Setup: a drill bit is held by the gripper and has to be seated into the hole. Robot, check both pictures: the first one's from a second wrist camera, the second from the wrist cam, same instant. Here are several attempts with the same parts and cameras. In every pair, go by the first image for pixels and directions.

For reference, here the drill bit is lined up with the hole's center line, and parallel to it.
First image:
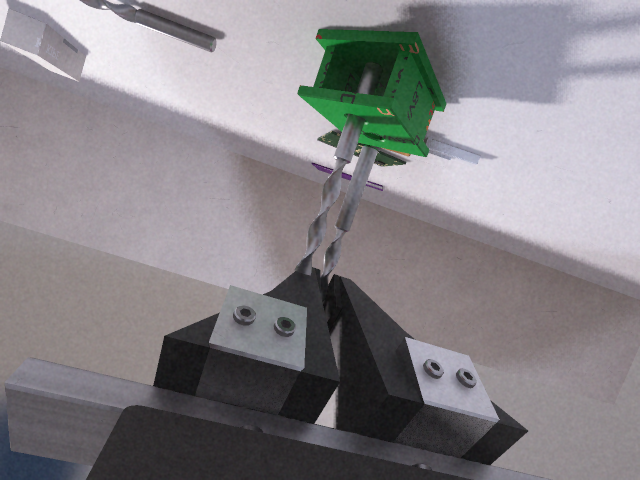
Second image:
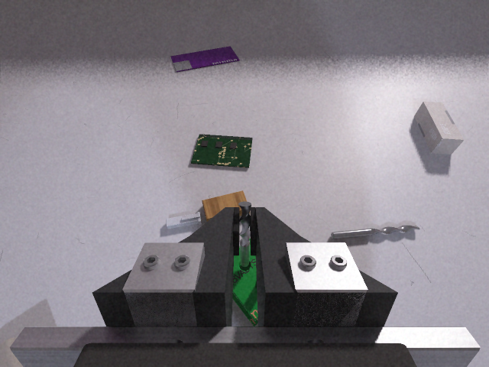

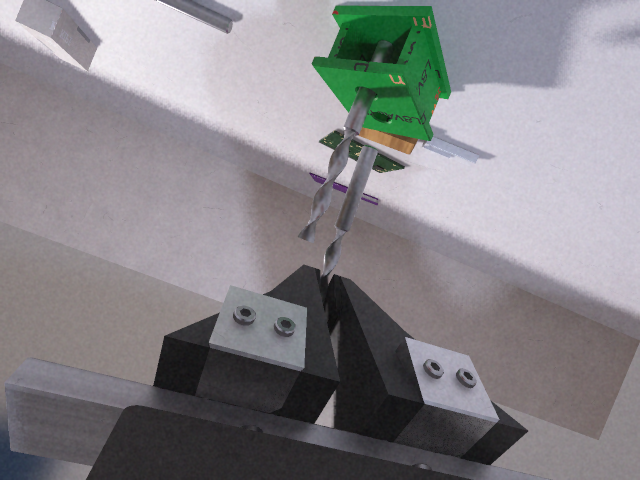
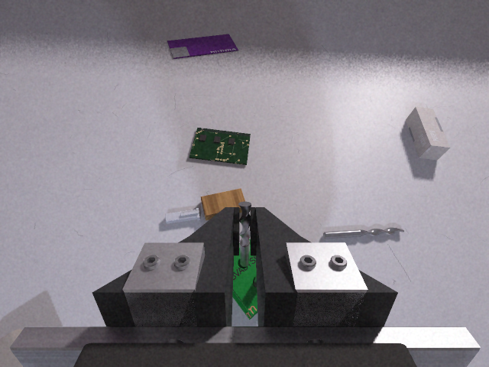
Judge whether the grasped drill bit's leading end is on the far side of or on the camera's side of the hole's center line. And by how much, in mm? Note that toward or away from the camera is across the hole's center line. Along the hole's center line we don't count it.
Camera's side, 3.6 mm

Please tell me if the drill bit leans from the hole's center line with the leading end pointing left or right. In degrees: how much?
Left, 3 deg

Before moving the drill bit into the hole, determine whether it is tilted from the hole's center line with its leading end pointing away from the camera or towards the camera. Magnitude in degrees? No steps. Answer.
Towards, 4 deg

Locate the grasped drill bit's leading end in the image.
[370, 147]

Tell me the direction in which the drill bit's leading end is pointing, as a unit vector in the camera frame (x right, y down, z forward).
[0.33, -0.94, -0.08]
